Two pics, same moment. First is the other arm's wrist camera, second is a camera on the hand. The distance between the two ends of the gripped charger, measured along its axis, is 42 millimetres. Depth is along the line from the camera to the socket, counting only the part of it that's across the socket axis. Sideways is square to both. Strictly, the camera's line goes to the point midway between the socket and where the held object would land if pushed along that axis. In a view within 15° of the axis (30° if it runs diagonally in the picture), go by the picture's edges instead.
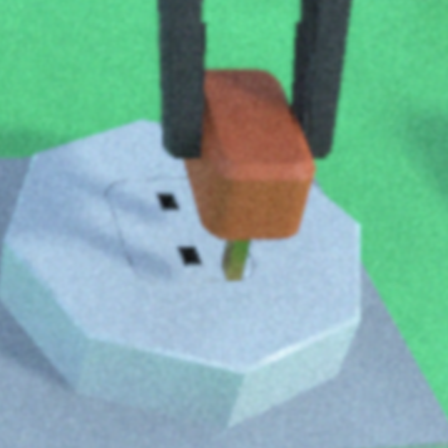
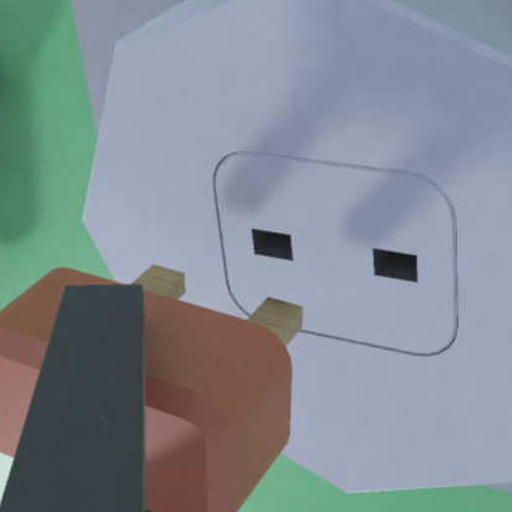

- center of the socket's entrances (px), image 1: (178, 228)
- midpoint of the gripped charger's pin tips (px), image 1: (222, 244)
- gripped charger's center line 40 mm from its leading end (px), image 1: (249, 120)
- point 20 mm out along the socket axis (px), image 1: (192, 171)
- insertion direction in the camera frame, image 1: [-0.10, 0.76, 0.64]
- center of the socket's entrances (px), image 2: (331, 254)
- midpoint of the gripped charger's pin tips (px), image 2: (227, 293)
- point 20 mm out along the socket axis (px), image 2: (277, 319)
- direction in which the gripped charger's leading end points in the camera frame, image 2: [0.47, -0.45, 0.76]
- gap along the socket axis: 8.2 mm
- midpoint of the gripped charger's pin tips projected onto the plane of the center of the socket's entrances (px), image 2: (249, 268)
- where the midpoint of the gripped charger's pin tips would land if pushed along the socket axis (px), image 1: (215, 267)
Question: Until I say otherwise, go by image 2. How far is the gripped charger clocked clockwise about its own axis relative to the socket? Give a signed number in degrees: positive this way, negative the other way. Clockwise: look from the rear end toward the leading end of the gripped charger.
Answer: 6
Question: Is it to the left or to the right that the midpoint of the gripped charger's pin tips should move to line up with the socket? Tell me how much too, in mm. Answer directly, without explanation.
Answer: right, 8.8 mm
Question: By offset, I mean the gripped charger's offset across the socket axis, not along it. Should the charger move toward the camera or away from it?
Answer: toward
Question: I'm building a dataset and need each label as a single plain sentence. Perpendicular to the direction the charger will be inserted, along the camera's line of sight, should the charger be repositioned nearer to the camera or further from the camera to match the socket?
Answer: It should be repositioned nearer to the camera.
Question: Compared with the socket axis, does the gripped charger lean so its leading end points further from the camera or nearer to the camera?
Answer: further
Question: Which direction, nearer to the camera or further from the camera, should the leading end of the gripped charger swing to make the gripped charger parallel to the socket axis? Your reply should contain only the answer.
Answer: nearer
